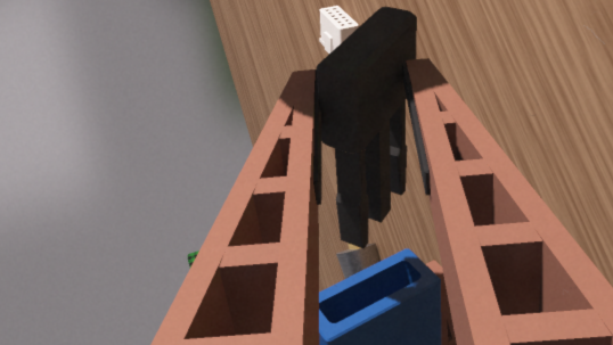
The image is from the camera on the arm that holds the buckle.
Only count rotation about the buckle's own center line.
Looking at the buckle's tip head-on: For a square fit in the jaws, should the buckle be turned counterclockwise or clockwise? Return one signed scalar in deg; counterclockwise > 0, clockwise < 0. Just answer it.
-31

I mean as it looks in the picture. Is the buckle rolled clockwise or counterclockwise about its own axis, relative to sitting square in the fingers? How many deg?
Clockwise, 31 degrees

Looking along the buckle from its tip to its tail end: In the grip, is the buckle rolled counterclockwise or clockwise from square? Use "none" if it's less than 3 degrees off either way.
Counterclockwise

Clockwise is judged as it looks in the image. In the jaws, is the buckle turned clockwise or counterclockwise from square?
Clockwise
